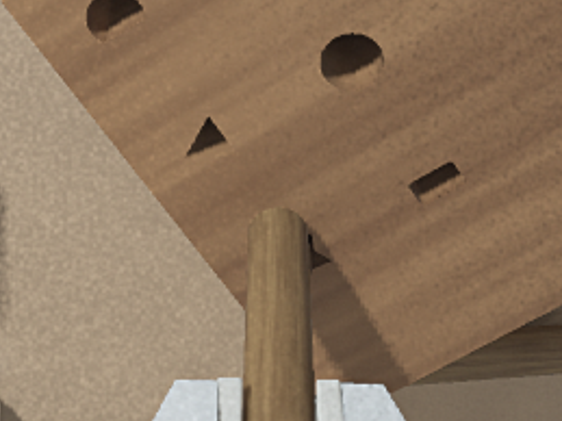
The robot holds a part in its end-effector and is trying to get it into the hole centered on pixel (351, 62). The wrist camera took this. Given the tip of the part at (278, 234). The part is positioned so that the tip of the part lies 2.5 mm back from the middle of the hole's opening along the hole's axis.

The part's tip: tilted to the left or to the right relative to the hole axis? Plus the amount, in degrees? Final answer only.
Right, 1°
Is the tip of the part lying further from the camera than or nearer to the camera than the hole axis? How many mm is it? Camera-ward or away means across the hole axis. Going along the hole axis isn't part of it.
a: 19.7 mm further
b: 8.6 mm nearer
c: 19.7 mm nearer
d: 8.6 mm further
a
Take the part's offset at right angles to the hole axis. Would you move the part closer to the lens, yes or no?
Yes
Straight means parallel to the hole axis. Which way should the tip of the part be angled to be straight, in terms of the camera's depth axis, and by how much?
Toward the camera, 3°
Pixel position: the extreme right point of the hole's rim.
(384, 59)
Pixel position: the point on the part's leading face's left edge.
(248, 236)
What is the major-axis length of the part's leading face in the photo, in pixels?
60 px
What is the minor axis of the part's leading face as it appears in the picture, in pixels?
52 px
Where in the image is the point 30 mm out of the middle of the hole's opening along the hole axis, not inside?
(374, 217)
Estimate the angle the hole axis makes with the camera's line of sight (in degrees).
28°
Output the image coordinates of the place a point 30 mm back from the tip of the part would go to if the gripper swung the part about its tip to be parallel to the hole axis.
(283, 419)
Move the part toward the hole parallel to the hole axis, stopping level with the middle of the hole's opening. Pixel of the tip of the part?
(277, 221)
